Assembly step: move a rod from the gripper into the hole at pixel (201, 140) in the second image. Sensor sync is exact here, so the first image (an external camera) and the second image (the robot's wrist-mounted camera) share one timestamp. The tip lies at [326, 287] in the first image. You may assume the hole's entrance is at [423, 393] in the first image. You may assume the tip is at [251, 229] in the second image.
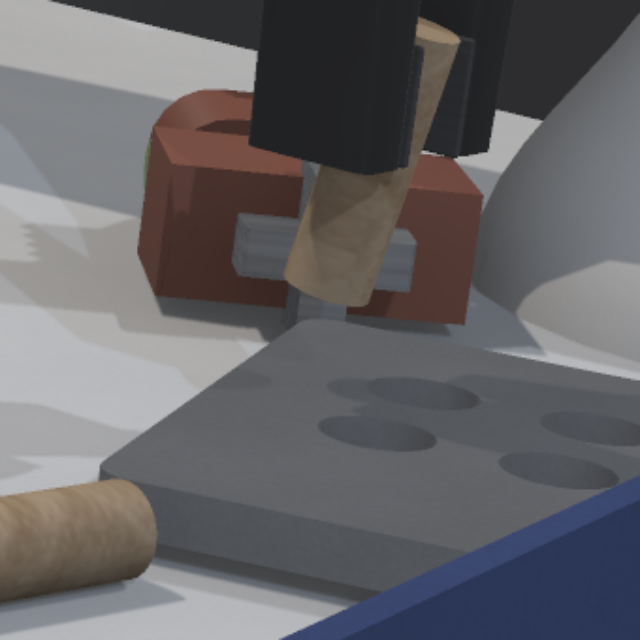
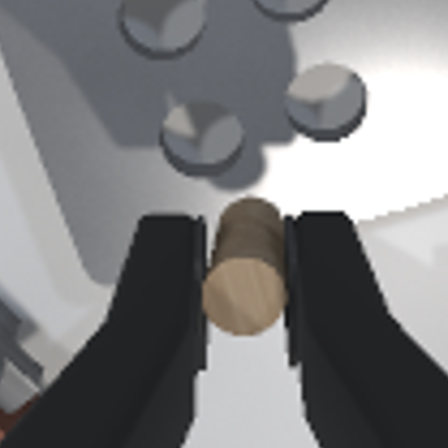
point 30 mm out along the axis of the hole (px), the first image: [457, 158]
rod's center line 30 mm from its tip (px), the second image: [245, 286]
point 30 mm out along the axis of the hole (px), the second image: [196, 215]
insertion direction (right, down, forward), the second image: [-0.01, -0.21, 0.98]
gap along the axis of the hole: 12.0 mm
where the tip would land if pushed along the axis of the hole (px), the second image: [250, 199]
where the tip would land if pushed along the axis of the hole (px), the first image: [313, 381]
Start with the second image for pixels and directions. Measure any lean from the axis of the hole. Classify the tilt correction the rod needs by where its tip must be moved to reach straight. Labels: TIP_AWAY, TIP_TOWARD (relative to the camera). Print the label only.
TIP_TOWARD
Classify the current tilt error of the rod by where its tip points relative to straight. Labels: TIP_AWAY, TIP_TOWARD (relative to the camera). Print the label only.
TIP_AWAY
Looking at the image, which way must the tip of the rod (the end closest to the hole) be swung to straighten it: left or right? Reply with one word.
left
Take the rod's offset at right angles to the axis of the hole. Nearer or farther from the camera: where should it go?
nearer
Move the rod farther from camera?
No
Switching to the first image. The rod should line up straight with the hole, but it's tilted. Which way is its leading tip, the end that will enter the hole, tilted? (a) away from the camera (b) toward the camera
a
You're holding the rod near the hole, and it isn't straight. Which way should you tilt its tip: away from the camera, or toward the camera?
toward
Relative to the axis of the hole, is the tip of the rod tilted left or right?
left
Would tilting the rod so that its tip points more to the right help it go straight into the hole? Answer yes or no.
yes
